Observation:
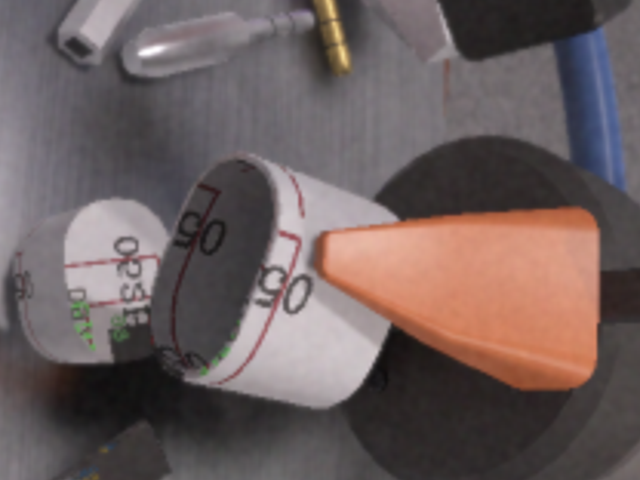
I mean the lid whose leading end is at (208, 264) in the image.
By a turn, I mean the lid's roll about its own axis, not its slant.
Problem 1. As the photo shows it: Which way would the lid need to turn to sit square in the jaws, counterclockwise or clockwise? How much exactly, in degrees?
Counterclockwise, 26 degrees
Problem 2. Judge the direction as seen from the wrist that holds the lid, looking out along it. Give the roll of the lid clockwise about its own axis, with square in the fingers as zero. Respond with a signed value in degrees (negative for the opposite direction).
-26
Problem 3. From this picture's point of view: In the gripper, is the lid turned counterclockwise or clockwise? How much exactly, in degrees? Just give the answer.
Clockwise, 26 degrees
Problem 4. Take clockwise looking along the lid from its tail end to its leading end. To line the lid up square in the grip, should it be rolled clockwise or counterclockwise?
Clockwise
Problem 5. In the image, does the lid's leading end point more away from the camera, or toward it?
Toward
